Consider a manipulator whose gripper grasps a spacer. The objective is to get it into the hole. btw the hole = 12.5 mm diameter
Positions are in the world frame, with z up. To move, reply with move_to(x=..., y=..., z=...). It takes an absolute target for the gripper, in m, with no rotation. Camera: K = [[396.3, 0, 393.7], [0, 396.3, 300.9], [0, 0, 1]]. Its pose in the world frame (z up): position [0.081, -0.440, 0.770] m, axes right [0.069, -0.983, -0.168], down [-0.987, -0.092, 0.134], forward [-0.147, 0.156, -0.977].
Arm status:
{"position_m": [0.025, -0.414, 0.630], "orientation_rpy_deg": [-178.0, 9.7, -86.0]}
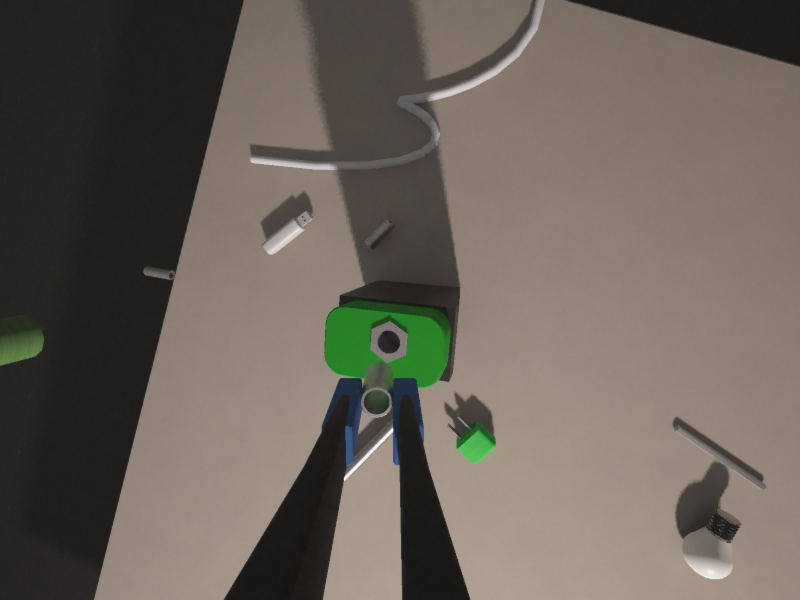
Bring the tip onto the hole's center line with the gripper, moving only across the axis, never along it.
move_to(x=0.028, y=-0.405, z=0.629)
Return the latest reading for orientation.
[-178.0, 9.7, -86.0]
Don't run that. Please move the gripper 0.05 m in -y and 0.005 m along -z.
move_to(x=0.025, y=-0.464, z=0.625)
